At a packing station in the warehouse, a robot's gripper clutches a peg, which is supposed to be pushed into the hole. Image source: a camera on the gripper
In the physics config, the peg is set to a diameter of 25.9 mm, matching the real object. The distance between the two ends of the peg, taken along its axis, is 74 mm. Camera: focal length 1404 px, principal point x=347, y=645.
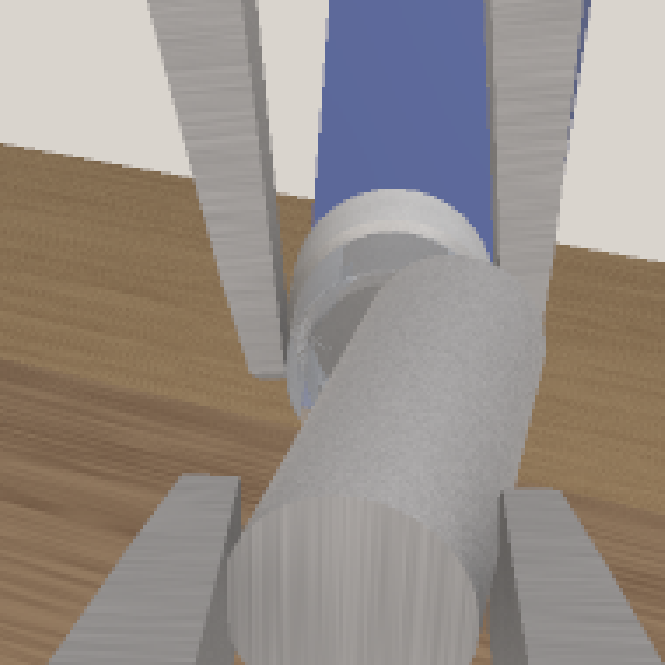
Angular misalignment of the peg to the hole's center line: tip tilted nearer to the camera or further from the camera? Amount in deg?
Further, 1 degree
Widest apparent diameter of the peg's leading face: 183 px
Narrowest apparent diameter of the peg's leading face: 173 px
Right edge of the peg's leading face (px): x=545, y=347
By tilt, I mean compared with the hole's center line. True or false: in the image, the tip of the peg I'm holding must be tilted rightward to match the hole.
False
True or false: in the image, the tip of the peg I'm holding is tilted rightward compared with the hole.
True
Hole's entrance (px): x=391, y=375
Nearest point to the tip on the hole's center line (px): x=390, y=455
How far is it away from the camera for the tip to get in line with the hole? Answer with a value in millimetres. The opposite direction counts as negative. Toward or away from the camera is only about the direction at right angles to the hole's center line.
16.6
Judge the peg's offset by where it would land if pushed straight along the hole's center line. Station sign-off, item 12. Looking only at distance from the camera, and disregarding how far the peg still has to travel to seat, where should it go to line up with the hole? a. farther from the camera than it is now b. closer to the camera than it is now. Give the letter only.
a
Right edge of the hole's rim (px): x=478, y=372
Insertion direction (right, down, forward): [0.03, -0.55, 0.84]
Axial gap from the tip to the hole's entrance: 30.6 mm
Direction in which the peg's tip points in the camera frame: [0.20, -0.53, 0.82]
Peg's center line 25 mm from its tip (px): x=426, y=415
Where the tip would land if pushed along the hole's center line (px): x=447, y=275
